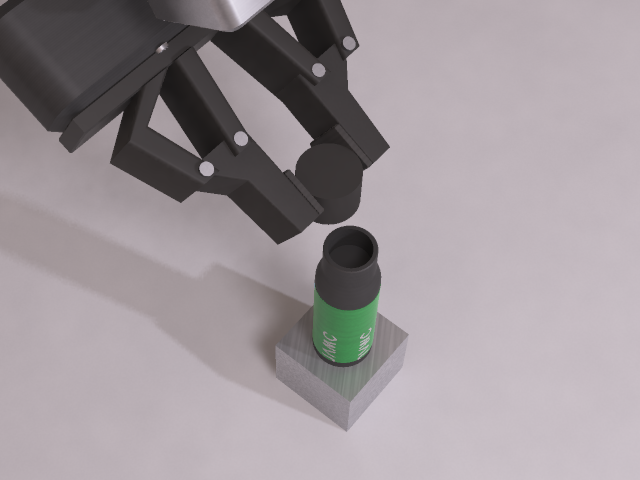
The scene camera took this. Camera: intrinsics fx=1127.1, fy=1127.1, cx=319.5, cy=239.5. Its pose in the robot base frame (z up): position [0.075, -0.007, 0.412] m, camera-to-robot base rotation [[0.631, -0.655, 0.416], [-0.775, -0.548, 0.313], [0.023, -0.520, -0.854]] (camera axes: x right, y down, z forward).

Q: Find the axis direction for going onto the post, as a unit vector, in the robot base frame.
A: [0.00, 0.00, -1.00]
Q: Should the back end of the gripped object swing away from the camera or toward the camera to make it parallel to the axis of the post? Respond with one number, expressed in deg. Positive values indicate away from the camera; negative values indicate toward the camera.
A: 0
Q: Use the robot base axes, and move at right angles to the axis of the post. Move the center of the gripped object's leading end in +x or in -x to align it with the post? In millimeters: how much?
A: -x, 7.2 mm
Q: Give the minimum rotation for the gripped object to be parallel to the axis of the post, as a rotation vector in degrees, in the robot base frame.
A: [0, 0, 0]
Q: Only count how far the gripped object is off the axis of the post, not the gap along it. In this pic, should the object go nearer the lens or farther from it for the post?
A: Nearer
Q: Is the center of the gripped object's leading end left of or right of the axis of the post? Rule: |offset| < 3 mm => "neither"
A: left
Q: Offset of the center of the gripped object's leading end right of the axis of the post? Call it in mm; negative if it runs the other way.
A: -8.7
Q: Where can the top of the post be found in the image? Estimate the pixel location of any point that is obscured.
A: (350, 248)
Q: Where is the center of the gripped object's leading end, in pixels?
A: (327, 197)
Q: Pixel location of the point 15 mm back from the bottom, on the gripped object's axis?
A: (329, 171)
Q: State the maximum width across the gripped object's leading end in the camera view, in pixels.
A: 65 px
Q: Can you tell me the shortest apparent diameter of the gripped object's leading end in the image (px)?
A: 54 px
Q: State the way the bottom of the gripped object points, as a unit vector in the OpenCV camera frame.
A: [-0.02, 0.52, 0.85]
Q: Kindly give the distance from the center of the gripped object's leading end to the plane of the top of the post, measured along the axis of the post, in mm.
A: 6.6 mm
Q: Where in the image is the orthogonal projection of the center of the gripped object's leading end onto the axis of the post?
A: (351, 237)
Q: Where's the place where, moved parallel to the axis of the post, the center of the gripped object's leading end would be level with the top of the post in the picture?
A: (327, 208)
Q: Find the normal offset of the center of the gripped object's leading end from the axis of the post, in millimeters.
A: 17.2 mm
